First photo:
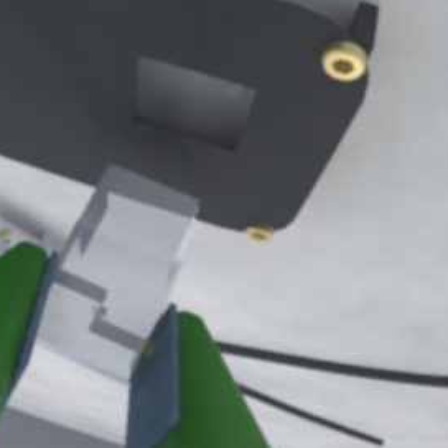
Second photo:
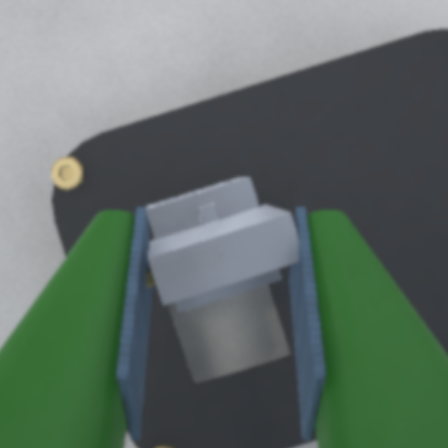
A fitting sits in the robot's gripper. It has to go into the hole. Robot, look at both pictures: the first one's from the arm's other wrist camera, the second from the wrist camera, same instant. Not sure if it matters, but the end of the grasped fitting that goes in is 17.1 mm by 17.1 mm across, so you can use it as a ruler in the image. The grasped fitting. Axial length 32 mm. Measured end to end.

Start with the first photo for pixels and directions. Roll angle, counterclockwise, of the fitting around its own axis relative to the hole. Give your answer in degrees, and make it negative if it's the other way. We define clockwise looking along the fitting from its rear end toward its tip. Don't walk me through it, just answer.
0
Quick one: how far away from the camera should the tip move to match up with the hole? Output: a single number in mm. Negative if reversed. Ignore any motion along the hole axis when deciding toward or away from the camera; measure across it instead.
-18.4
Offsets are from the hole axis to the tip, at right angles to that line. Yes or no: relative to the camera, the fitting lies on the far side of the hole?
Yes
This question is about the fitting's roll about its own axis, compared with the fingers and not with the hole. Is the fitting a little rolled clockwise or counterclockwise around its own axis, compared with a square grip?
counterclockwise
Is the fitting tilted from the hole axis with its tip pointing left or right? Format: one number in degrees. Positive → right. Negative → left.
+6
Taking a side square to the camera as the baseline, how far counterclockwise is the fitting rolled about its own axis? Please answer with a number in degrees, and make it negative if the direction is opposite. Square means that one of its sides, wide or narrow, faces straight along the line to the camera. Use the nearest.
+8
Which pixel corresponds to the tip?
(152, 201)
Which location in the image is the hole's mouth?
(189, 106)
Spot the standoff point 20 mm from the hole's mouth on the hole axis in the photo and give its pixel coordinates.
(151, 209)
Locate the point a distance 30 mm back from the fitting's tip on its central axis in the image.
(80, 347)
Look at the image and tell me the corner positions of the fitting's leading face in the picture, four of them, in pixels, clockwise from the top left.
(112, 163), (198, 199), (188, 235), (111, 203)
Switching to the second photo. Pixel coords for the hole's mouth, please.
(227, 325)
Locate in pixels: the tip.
(208, 238)
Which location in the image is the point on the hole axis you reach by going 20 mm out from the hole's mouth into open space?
(228, 353)
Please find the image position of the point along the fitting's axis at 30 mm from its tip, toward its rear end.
(225, 257)
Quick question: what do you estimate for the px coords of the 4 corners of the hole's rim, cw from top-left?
(163, 293), (261, 263), (291, 356), (194, 386)
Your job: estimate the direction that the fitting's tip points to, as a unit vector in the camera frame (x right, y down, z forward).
[-0.10, 0.11, 0.99]
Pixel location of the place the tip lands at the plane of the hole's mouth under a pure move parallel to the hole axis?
(208, 232)
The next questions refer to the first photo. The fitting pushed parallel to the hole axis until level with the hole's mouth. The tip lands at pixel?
(168, 156)
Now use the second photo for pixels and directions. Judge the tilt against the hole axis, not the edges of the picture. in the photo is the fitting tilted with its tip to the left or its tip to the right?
left
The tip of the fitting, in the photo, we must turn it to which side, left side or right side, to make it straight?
right
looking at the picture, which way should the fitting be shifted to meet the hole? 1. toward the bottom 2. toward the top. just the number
1
